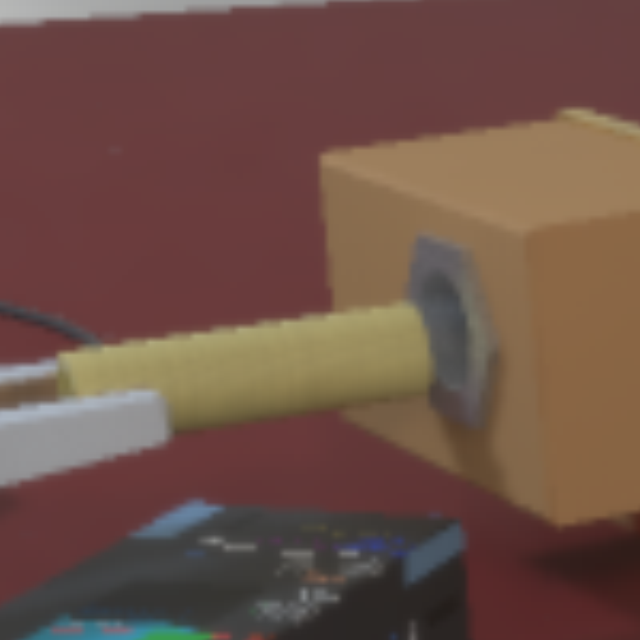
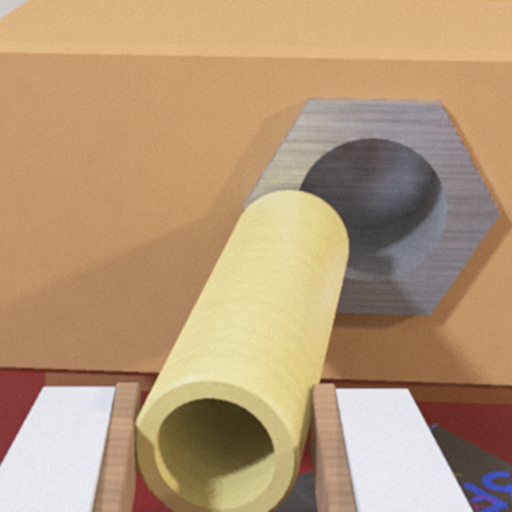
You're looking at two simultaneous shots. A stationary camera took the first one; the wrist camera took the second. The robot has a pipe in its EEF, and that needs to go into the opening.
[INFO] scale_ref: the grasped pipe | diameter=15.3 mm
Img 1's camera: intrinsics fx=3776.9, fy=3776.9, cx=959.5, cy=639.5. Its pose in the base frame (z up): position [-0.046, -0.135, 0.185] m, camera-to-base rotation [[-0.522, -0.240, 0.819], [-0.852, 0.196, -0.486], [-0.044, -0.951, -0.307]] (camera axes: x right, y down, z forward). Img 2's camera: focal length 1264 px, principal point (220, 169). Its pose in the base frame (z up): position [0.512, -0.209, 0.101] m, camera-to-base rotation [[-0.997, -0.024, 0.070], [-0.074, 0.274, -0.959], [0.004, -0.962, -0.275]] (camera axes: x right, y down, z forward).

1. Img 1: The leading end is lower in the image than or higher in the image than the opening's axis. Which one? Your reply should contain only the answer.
lower

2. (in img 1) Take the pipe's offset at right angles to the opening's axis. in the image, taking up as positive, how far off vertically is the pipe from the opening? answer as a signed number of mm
-2.2 mm

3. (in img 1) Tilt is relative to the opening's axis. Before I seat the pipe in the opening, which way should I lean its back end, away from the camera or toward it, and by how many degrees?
Toward the camera, by 6 degrees.

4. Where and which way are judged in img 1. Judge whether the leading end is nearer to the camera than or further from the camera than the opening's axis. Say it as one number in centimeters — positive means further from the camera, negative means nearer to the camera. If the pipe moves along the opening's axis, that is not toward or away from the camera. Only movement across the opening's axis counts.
+1.12

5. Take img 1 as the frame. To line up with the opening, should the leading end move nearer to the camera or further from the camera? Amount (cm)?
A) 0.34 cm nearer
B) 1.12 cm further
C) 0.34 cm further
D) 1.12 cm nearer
D

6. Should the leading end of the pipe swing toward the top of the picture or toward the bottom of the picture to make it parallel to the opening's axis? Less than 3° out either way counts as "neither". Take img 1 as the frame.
neither
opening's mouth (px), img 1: (445, 331)
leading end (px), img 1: (416, 350)
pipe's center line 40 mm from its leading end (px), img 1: (174, 385)
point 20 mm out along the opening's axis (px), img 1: (328, 351)
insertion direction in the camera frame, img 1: [0.85, -0.20, 0.49]
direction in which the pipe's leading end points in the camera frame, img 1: [0.90, -0.17, 0.40]
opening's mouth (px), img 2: (370, 210)
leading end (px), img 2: (290, 245)
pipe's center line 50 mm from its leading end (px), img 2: (227, 418)
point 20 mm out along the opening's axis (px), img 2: (377, 263)
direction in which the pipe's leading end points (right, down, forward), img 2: [0.17, -0.27, 0.95]
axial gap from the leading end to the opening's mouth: 0.09 cm
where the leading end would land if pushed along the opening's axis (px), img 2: (291, 243)
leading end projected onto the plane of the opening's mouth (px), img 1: (421, 349)

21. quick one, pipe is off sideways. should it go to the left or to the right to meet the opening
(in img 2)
to the right
